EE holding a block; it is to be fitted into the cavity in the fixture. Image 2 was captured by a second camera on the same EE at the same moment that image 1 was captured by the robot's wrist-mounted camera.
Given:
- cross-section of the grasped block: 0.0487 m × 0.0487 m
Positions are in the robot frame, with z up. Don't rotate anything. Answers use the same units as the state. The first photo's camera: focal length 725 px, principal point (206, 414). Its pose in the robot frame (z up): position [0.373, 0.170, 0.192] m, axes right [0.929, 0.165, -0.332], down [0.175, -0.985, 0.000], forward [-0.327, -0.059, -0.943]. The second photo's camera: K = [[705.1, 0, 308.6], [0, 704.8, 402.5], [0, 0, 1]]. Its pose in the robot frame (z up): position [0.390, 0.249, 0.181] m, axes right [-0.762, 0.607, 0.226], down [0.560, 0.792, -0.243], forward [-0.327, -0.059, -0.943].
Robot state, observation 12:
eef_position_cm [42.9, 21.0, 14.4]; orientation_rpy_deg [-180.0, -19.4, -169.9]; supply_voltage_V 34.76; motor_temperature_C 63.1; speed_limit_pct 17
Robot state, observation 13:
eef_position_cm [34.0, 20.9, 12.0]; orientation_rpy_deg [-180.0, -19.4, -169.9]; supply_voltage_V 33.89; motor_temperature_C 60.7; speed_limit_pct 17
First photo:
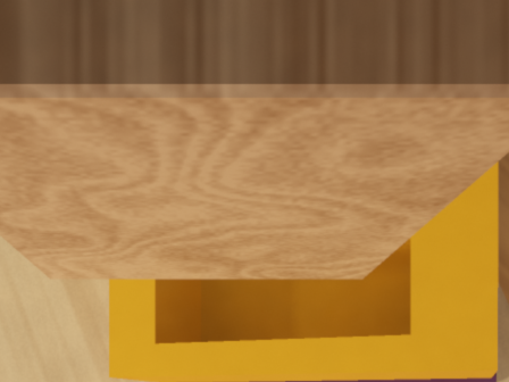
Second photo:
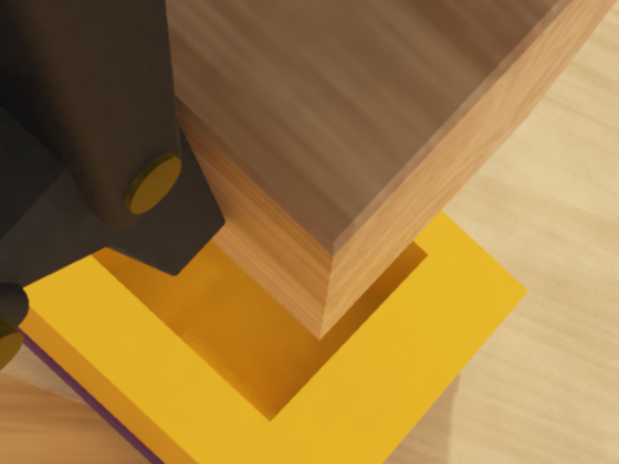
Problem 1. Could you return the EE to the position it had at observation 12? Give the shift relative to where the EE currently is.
[8.9, 0.1, 2.4]
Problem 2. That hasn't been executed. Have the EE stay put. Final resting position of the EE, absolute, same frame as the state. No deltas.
[34.0, 20.9, 12.0]
